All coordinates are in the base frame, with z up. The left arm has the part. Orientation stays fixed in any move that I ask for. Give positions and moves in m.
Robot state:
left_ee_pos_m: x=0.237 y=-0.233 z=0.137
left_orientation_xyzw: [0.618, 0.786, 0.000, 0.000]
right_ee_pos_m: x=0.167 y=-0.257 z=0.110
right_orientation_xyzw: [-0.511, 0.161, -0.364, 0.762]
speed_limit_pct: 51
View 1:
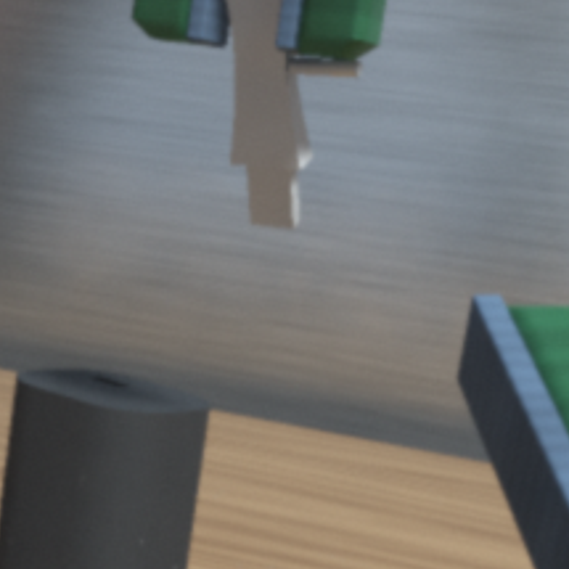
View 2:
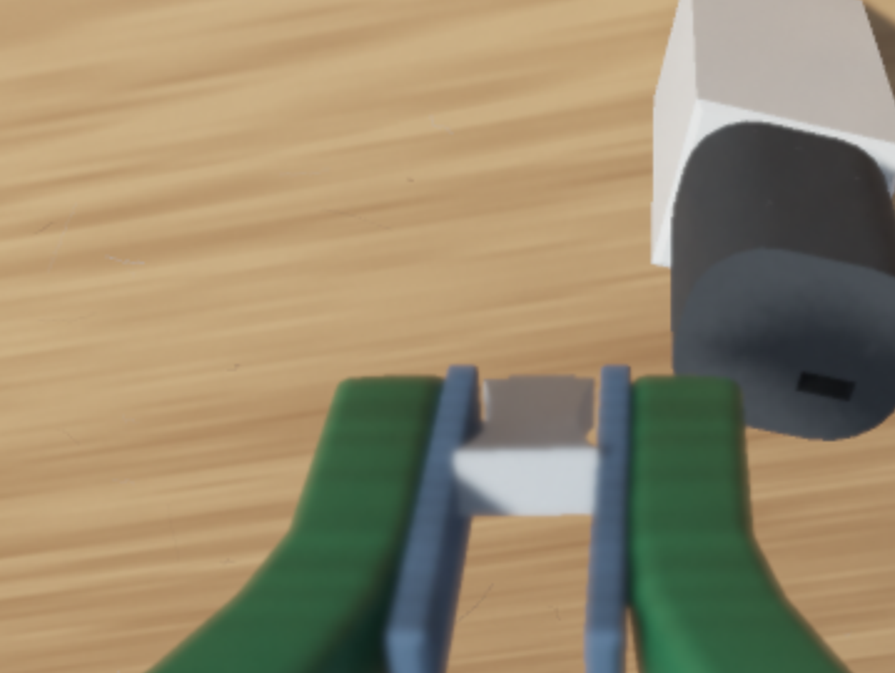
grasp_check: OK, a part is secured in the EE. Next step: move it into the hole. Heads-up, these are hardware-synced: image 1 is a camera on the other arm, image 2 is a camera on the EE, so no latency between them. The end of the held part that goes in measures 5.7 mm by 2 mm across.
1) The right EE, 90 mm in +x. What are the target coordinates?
x=0.257 y=-0.257 z=0.110

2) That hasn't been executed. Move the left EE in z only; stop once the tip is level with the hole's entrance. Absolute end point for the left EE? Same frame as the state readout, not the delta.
x=0.237 y=-0.233 z=0.109

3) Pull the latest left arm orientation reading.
[0.618, 0.786, 0.000, 0.000]
